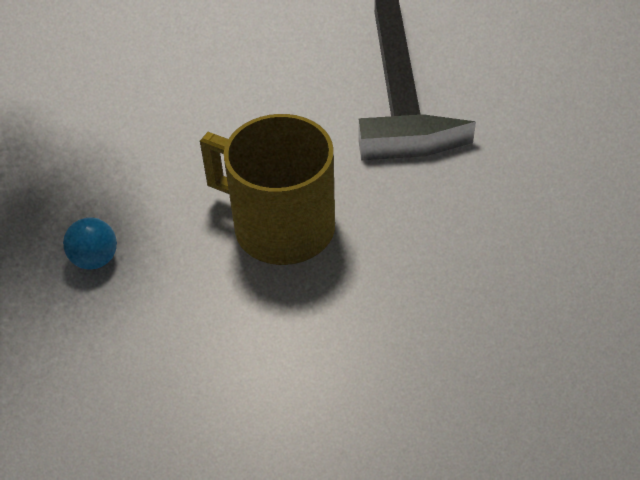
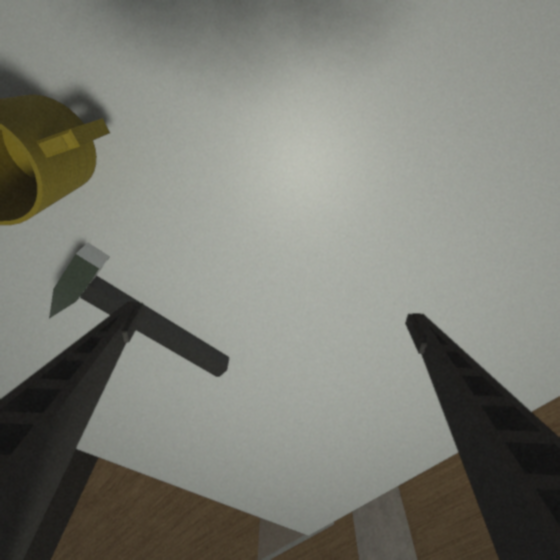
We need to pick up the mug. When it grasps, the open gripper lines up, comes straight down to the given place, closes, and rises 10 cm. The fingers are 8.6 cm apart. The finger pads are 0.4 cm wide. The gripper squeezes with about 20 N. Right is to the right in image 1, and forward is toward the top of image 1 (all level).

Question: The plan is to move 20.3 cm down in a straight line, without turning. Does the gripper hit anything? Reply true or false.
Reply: false
